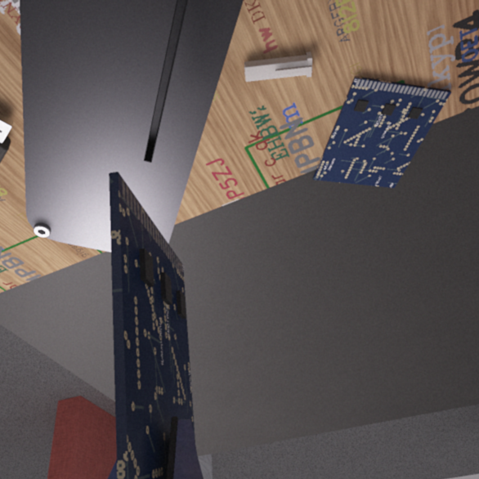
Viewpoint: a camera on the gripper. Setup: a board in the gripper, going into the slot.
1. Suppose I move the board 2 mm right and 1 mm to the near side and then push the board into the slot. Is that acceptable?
No. That move goes the wrong way. Swing the board's rear end 10° left and 19° to the near side, pivoting on its leading end. Roll it 25° clockwise, as seen from its rear end. Shift the board 2 mm left and 1 mm to the near side. Then slide it straight in.
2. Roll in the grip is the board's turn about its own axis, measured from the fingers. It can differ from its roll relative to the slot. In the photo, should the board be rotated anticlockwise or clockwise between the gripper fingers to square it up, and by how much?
It should be rotated 7° clockwise between the fingers.
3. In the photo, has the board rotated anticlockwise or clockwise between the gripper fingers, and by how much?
It has rotated 7° anticlockwise between the fingers.
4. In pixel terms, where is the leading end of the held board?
[154, 228]
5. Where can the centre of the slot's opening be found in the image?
[162, 90]
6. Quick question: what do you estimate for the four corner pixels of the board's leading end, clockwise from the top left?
[109, 173], [119, 172], [182, 263], [176, 264]
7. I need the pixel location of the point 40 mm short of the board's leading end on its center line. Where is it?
[164, 424]
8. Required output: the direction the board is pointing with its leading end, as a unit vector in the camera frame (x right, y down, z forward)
[-0.09, -0.96, 0.27]
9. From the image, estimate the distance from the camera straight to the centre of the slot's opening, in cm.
14.5 cm
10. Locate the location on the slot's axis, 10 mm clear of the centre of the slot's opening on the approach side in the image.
[159, 112]
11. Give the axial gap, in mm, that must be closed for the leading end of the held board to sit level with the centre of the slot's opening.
50 mm
